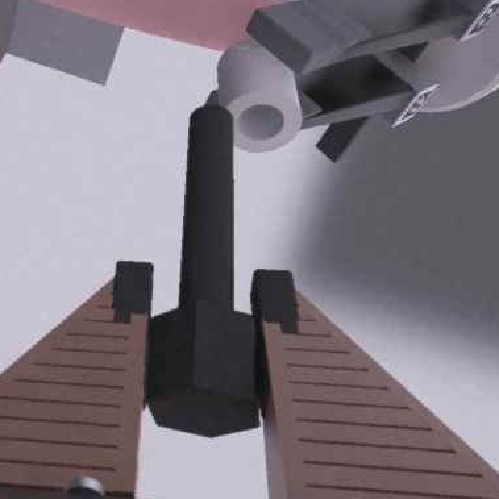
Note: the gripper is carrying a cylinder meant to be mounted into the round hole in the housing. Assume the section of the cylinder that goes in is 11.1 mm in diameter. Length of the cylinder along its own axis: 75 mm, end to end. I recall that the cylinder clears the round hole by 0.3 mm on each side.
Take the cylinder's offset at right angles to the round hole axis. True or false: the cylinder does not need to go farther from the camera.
False
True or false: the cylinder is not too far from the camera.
True
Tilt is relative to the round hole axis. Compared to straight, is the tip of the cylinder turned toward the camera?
Yes
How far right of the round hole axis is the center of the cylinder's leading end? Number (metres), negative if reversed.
-0.0121
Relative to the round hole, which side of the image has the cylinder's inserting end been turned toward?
Right
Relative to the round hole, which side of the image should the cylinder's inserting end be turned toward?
Left
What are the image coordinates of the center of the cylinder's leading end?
(211, 120)
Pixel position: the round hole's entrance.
(260, 122)
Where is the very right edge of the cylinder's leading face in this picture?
(233, 119)
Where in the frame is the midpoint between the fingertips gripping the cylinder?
(202, 279)
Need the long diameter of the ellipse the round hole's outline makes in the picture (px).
47
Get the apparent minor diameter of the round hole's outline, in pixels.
35
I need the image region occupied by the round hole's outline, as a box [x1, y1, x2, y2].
[237, 104, 284, 140]
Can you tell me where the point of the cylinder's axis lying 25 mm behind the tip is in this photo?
(209, 198)
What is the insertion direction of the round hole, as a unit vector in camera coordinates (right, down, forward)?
[0.07, -0.67, 0.74]
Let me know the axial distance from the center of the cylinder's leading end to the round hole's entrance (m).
0.0011
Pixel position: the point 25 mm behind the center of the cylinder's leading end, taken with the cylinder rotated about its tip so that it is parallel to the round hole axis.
(215, 192)
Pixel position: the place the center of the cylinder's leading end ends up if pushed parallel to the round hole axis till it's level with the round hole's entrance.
(211, 117)
